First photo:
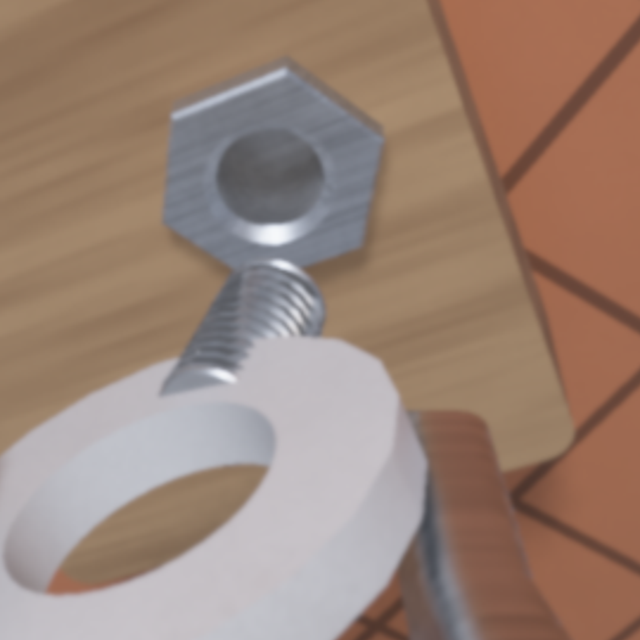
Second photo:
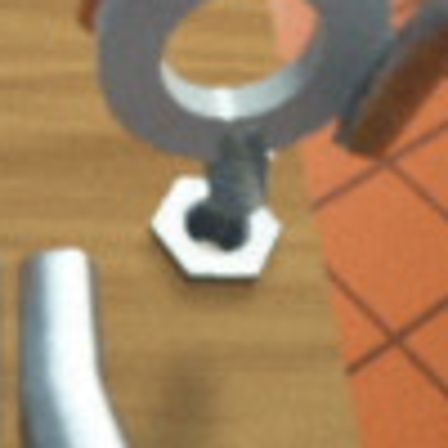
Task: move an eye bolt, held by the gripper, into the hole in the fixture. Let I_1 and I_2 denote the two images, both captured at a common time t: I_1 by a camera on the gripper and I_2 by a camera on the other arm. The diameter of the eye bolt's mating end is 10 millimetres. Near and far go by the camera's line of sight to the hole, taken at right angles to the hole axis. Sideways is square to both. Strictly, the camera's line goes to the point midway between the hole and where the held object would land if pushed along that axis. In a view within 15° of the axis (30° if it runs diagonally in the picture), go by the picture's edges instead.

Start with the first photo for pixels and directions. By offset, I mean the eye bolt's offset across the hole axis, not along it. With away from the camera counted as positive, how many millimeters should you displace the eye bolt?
-4 mm

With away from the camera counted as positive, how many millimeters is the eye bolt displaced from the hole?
4 mm

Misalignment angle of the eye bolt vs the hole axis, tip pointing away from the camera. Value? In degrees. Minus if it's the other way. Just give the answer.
1

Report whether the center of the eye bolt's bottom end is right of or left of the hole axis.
right

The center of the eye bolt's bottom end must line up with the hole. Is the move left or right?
left

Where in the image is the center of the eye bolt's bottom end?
(275,304)

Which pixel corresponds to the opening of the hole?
(269,185)

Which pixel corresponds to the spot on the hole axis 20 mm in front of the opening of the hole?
(262,299)

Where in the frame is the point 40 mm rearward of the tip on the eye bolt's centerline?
(108,608)

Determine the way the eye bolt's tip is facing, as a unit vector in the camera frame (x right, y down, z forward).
[0.33, -0.60, 0.73]

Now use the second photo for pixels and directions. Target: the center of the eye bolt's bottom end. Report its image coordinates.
(236,197)

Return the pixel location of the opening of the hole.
(216,225)

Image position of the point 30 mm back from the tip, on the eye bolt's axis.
(238,48)

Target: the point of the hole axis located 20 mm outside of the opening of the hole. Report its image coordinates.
(247,152)

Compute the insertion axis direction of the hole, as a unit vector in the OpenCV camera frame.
[-0.08, 0.52, 0.85]

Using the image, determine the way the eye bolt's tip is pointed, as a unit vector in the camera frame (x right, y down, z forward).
[0.15, 0.61, 0.78]

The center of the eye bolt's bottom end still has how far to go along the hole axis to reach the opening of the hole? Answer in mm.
14 mm

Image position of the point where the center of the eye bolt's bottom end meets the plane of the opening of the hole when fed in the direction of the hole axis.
(215,246)

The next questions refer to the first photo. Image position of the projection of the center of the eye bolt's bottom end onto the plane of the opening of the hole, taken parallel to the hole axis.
(279,225)
